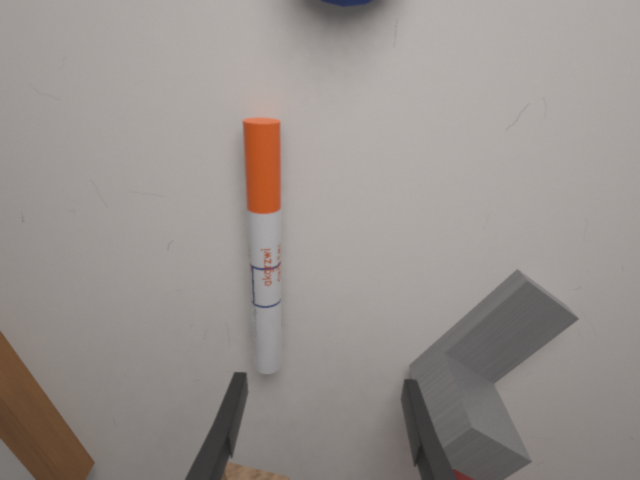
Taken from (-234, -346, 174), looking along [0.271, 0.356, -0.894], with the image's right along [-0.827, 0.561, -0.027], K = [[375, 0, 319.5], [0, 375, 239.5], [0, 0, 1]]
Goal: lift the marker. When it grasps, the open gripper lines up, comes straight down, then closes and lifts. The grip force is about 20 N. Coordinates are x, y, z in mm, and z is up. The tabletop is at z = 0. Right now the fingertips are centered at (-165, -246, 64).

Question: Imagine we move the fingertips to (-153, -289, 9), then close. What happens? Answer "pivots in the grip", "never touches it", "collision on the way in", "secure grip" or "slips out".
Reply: secure grip
